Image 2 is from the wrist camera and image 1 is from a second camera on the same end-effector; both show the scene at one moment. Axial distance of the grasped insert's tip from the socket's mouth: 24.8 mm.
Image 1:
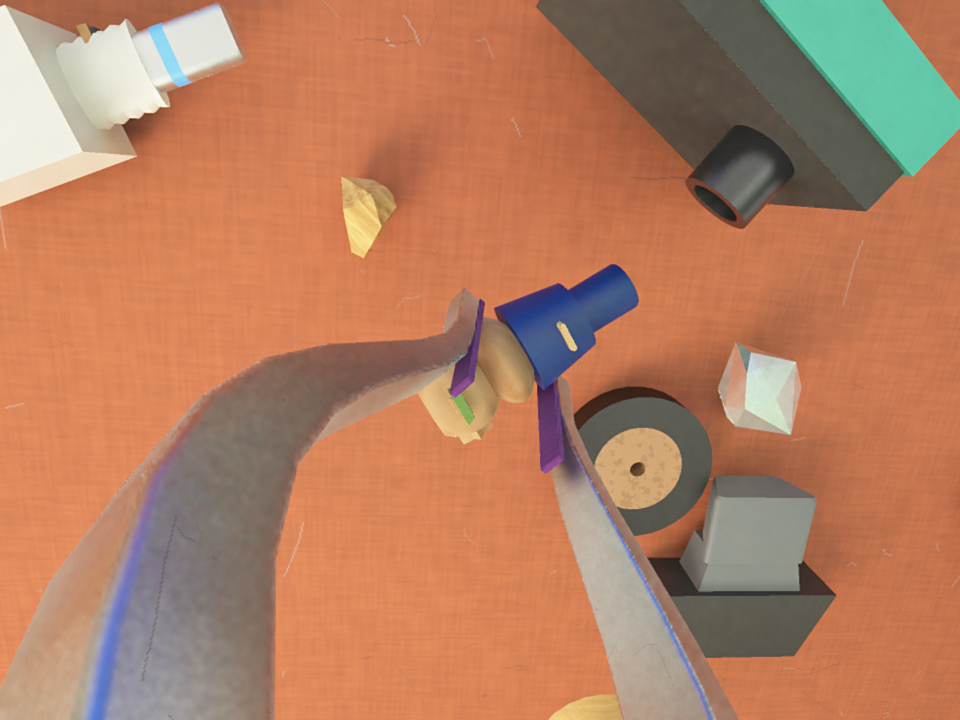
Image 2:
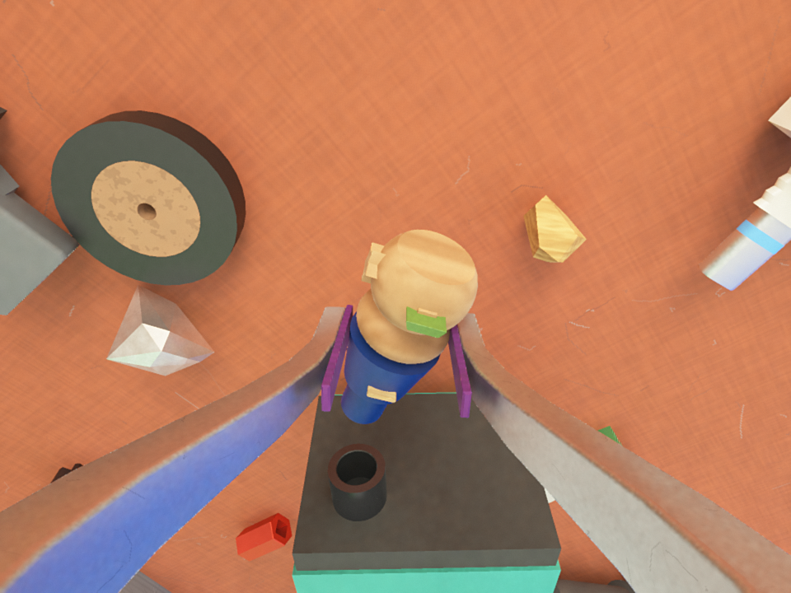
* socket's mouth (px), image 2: [356, 467]
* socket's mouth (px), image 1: [714, 203]
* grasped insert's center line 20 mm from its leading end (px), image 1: [546, 332]
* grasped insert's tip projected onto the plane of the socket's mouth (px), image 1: [706, 194]
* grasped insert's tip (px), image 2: [361, 405]
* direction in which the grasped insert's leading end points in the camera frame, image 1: [0.85, -0.52, 0.05]
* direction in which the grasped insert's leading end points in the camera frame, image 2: [-0.33, 0.70, 0.63]
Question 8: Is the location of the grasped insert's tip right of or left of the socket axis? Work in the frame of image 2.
right
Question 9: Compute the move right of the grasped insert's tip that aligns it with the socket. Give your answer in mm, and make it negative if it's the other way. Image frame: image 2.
-2.8
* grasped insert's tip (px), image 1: [624, 284]
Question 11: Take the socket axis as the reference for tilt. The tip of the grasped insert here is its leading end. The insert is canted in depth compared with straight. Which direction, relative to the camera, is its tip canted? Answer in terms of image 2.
Away from the camera
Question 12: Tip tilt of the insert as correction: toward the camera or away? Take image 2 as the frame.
As correction, the tip should be tilted 10° toward the camera.
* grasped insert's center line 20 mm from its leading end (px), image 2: [386, 355]
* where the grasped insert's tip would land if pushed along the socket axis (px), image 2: [366, 467]
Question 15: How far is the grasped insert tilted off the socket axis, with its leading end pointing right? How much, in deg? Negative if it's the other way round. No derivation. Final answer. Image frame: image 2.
-19
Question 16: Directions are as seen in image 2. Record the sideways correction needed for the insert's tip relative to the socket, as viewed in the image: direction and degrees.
Right, 19°
